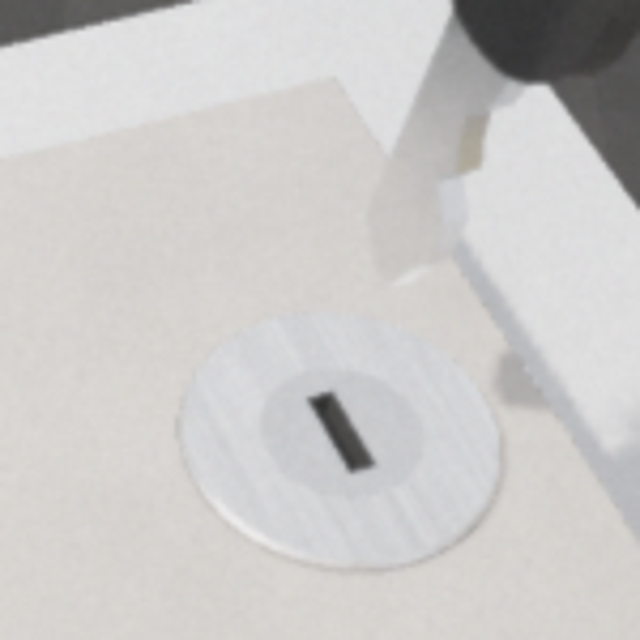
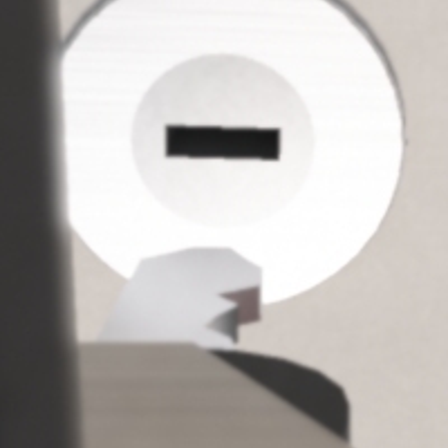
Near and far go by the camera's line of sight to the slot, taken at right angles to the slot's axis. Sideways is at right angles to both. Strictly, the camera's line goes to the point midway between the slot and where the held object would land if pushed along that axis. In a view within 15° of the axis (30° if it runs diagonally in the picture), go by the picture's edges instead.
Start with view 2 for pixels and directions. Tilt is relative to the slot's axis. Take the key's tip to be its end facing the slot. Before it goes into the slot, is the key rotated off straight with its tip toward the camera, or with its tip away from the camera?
It's rotated with its tip away from the camera.

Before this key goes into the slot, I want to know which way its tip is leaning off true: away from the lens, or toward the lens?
Away from the lens

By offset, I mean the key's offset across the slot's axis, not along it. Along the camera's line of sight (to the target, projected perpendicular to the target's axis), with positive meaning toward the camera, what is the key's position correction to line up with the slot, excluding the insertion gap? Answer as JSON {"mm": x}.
{"mm": 0.6}

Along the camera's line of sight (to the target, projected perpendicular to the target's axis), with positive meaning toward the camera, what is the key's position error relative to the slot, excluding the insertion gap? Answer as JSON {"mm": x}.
{"mm": -0.6}

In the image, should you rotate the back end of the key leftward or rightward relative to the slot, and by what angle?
Rightward, 2°

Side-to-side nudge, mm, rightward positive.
-1.1 mm

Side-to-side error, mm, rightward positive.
1.1 mm

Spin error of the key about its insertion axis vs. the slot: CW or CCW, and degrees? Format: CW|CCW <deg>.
CCW 2
